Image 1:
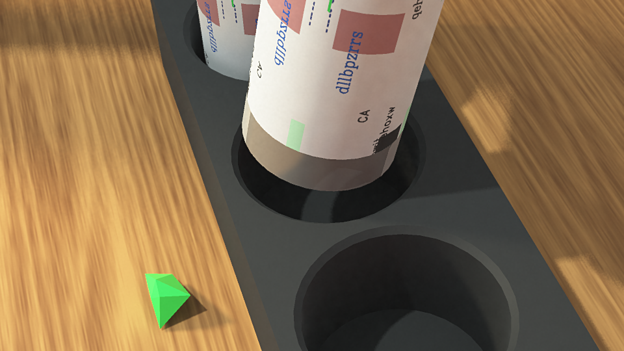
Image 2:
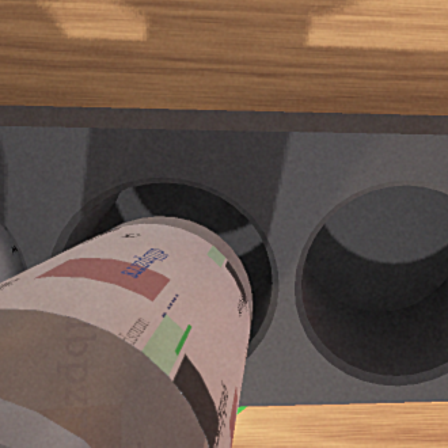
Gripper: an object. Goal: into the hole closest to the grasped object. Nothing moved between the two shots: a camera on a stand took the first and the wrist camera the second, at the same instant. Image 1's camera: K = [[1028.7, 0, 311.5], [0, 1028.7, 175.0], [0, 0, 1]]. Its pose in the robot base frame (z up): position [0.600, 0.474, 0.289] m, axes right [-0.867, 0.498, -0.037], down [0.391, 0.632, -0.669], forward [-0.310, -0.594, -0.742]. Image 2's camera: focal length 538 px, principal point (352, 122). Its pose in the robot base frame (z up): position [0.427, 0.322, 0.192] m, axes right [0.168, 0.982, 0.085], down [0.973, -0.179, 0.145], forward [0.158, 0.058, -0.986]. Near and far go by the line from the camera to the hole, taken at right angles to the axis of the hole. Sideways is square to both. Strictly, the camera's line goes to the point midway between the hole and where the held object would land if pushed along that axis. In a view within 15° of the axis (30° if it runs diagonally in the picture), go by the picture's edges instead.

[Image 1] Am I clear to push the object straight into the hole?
No. Tilt the object's back end 11 degrees left, pivoting on its leading end. Then guide it straight in.
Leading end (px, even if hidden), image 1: (318, 136)
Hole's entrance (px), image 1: (328, 148)
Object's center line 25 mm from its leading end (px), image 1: (332, 79)
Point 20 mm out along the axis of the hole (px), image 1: (326, 104)
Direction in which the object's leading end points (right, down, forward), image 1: [-0.16, 0.67, 0.72]
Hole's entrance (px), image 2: (165, 287)
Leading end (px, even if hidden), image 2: (159, 308)
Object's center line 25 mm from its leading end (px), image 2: (134, 341)
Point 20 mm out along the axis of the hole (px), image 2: (144, 323)
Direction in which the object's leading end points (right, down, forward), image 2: [-0.14, 0.05, 0.99]
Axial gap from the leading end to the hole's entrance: 6.5 mm
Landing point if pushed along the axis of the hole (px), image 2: (165, 297)
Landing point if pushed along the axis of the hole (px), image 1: (319, 150)
